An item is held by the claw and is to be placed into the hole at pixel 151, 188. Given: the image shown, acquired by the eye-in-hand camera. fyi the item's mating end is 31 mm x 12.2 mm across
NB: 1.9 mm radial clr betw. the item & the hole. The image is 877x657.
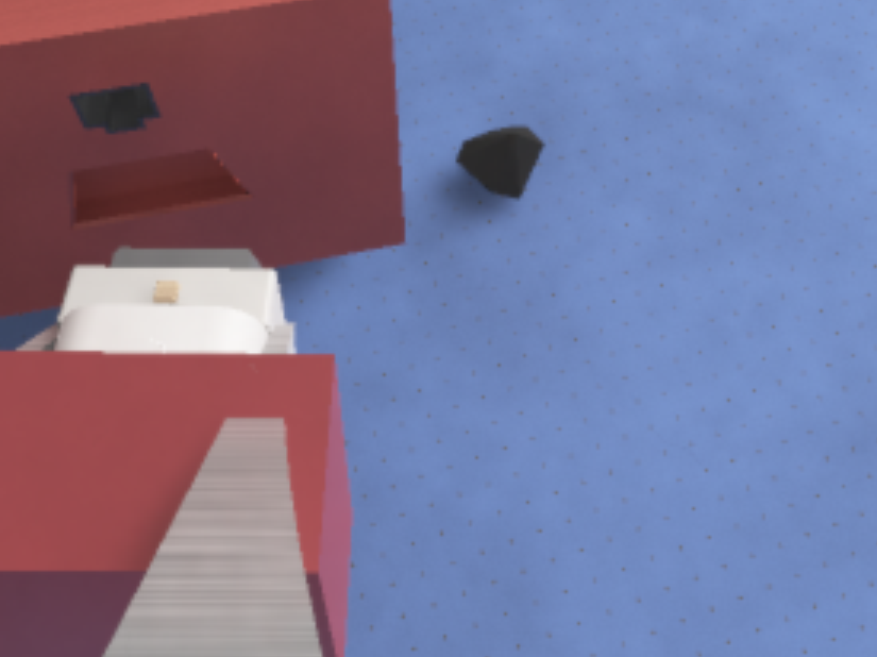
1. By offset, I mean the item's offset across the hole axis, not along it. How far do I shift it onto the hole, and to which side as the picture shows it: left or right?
6.0 mm to the left
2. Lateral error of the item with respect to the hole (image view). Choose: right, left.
Right
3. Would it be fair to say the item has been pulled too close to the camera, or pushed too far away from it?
pulled
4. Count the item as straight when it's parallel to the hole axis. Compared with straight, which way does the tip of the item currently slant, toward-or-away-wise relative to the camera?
Away from the camera
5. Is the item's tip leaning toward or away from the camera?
It's leaning away from the camera.
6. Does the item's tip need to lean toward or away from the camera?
It needs to lean toward the camera.
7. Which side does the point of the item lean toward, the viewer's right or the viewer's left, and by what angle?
The viewer's right, 13°
